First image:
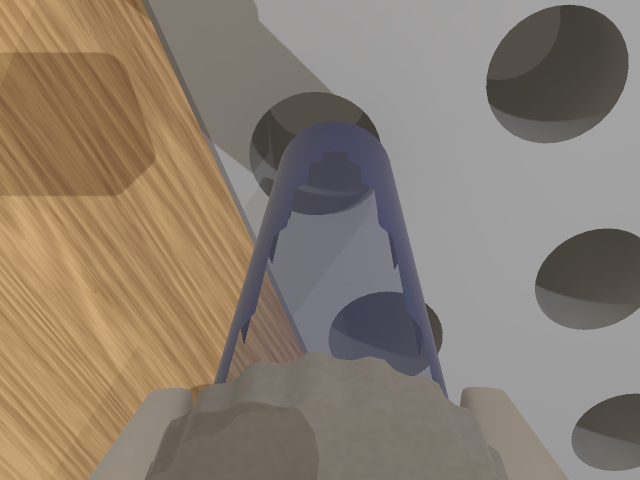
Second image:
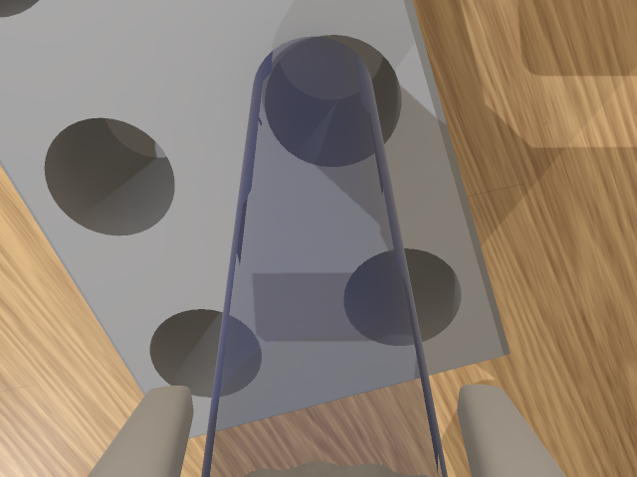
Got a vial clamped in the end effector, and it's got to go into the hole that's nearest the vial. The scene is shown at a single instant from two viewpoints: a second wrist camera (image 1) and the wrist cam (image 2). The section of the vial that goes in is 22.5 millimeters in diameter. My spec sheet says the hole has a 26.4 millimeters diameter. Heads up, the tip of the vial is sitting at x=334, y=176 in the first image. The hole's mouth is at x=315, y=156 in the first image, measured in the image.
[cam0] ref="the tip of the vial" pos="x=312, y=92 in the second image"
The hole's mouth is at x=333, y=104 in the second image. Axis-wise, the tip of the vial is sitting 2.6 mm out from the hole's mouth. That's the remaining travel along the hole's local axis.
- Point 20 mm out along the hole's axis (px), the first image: x=314, y=200
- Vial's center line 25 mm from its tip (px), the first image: x=333, y=219
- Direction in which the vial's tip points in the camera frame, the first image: [0.03, -0.37, 0.93]
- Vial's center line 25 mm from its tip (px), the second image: x=314, y=160
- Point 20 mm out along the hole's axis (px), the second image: x=334, y=142
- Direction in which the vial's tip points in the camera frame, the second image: [-0.02, -0.60, 0.80]
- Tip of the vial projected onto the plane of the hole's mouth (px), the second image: x=313, y=88
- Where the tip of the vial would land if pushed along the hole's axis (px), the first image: x=334, y=170

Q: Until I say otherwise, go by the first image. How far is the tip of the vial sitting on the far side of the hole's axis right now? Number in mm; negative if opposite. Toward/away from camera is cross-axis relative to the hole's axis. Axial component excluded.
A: +3.1

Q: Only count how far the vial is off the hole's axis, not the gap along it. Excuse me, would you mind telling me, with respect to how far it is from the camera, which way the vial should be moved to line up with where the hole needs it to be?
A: Nearer the camera

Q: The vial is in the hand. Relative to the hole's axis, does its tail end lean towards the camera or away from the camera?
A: Towards

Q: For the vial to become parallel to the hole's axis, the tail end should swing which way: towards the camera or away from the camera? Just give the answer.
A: Away

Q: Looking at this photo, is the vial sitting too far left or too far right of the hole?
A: It's sitting too far right.

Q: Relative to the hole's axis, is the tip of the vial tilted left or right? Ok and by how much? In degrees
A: 1° right

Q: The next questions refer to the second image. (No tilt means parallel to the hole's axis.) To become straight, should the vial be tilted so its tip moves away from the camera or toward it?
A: It should be tilted so its tip moves away from the camera.
